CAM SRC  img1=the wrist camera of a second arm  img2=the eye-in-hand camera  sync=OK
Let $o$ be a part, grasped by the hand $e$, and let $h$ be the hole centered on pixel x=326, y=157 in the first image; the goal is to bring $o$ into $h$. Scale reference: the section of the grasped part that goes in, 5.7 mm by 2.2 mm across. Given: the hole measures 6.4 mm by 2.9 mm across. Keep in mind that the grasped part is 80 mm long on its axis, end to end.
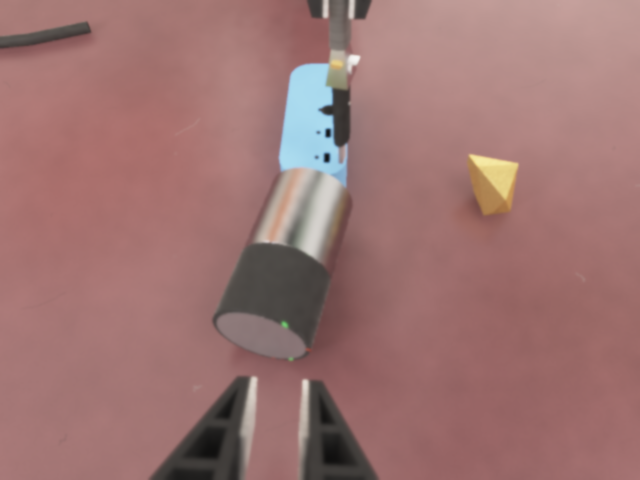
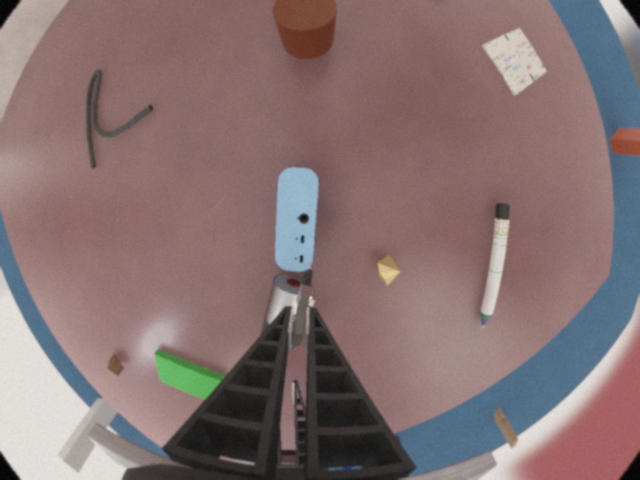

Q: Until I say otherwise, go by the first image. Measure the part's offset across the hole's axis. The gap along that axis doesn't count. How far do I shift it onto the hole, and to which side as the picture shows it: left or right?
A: 6 mm to the left

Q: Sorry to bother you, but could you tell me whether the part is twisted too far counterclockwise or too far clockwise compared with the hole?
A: Clockwise

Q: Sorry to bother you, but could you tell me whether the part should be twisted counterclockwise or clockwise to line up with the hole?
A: Counterclockwise

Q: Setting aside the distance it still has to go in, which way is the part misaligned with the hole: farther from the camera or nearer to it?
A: Nearer

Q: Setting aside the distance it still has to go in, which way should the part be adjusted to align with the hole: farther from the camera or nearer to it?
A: Farther

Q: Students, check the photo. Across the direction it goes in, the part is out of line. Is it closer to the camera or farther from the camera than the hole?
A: Closer

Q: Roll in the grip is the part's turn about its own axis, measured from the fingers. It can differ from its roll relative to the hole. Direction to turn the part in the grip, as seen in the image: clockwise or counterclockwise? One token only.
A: counterclockwise

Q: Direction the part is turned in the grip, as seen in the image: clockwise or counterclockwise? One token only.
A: clockwise

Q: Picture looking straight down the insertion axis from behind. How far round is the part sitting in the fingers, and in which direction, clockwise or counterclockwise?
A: 15° clockwise
